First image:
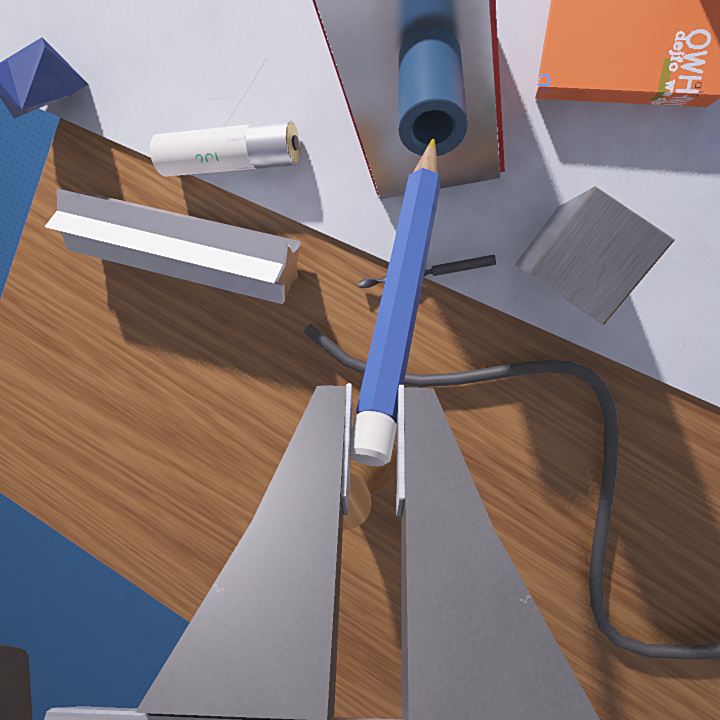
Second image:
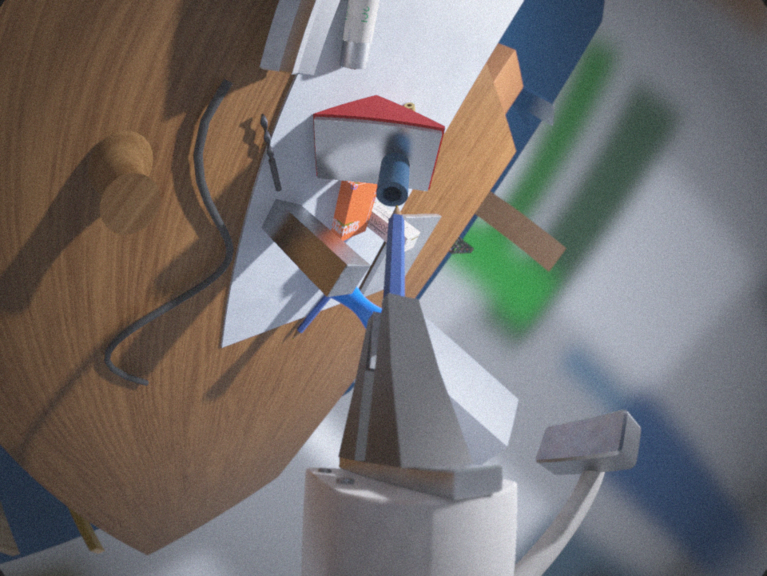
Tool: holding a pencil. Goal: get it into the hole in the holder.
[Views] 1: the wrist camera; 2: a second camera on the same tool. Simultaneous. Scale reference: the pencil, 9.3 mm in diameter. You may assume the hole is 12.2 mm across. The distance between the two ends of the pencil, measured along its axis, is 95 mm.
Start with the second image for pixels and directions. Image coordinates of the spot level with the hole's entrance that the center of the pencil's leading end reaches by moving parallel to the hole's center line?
(397, 196)

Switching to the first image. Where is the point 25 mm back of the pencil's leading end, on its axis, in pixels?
(419, 205)

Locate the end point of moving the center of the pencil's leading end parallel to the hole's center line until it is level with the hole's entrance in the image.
(432, 119)

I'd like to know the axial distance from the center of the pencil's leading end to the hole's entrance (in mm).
9.1

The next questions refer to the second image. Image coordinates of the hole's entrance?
(391, 195)

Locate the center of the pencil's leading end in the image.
(396, 205)

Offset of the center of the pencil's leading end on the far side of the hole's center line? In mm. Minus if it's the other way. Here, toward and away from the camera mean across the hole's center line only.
0.5

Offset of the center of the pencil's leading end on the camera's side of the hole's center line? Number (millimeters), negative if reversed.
-0.5

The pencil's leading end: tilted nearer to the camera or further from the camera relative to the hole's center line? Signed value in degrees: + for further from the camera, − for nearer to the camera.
10

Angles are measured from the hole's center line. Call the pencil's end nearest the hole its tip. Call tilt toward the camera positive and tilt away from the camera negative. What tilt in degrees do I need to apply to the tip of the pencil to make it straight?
+10°

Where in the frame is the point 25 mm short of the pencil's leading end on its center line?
(396, 229)

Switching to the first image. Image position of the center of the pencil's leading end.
(433, 140)

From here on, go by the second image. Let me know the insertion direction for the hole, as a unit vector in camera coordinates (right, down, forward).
[0.09, -0.84, 0.54]

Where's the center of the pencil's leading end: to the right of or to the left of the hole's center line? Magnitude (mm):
3.8 mm right

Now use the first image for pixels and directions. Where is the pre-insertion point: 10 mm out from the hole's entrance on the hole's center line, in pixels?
(434, 153)

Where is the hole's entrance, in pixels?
(433, 130)

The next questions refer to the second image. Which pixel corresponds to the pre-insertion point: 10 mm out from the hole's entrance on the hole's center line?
(390, 205)

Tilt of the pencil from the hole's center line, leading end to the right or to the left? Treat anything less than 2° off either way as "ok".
ok

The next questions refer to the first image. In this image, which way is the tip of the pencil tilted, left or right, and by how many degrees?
Right, 10 degrees

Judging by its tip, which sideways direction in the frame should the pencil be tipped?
Left

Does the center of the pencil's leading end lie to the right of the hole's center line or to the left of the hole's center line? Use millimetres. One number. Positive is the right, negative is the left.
-0.1
